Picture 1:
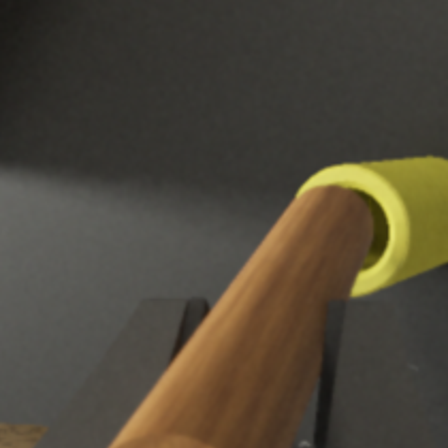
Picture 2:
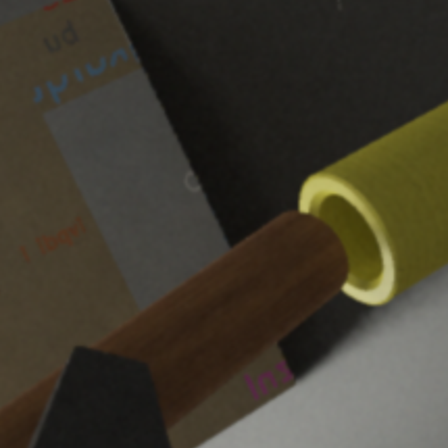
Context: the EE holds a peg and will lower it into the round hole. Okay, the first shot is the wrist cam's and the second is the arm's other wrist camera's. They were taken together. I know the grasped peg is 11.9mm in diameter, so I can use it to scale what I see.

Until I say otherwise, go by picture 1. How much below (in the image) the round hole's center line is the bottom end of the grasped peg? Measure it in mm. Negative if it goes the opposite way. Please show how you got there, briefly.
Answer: Leading end at [329, 227], round hole at [347, 231]
Gap along the axis ≈ 5.1 mm
Pushed straight in, it lands at [344, 223]
Its miss has a component of 7.9 px toward the top of the picture
Scale that way ≈ 7.23 px/mm
Offset = 7.9 / 7.23 = 1.1 mm
Answer: -1.1
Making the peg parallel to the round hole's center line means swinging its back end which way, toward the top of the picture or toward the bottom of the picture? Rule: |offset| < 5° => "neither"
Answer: Up
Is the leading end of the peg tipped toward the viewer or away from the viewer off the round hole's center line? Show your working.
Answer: Leading end at [329, 227]
50 mm back along its center line: [249, 372]
If it were straight, that would be at [110, 277]
The difference has a component of 99.7 px toward the viewer
At about 9.46 px/mm, that's 99.7 / 9.46 = 10.5 mm
Its back end leans asin(10.5 / 50) = 12° that way, so its leading end points away from the viewer
Answer: Away
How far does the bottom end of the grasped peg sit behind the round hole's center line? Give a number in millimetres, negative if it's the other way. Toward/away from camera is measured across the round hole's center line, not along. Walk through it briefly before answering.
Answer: Picture 1: leading end at [329, 227], round hole at [347, 231]
Picture 2: leading end at [307, 254], round hole at [345, 241]
Let g be the gap along the axis, d the offset away from picture 1's camera, and s the offset downward in picture 1
s ≈ -1.1 mm
In picture 1 it looks 2.1 mm out along the axis: 0.4 g + 0.92 d + 0.01 s = 2.1
In picture 2 it looks 4.7 mm out along the axis: 0.87 g + 0.43 d - 0.25 s = 4.7
Solving: g = 5.0 mm, d = 0.1 mm
Answer: +0.1
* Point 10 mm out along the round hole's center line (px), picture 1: [317, 238]
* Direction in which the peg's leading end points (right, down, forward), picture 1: [0.11, -0.22, 0.97]
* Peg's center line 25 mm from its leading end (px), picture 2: [176, 353]
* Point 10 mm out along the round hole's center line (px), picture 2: [282, 277]
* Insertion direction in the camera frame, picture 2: [0.82, -0.46, 0.35]
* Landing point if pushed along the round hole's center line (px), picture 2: [339, 236]
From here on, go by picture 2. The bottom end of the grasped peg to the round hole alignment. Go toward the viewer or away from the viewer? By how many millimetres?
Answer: Toward, 0.7 mm
